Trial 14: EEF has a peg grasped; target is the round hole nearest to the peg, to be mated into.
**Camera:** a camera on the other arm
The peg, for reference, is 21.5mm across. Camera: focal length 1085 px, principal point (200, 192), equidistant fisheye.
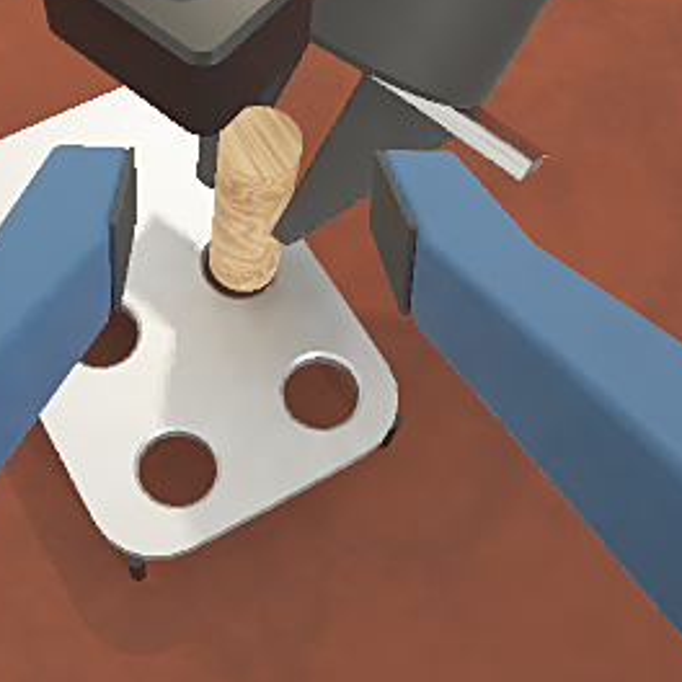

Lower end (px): (243, 259)
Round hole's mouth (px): (240, 263)
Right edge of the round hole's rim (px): (276, 267)
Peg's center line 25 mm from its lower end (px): (249, 221)
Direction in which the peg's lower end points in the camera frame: [-0.03, 0.50, 0.87]
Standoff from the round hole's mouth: 0.45 cm
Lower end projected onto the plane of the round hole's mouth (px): (242, 266)
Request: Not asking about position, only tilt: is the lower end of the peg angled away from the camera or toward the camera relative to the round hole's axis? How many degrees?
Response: Away, 1 deg
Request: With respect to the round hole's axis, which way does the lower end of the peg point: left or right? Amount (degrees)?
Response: Left, 1 deg
